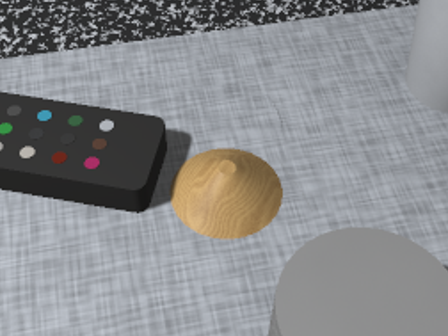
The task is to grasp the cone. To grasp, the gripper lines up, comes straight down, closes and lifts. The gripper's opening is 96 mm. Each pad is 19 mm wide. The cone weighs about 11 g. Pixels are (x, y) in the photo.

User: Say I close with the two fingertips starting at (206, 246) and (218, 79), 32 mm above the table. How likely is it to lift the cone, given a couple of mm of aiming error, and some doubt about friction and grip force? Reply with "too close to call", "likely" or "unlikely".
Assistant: unlikely
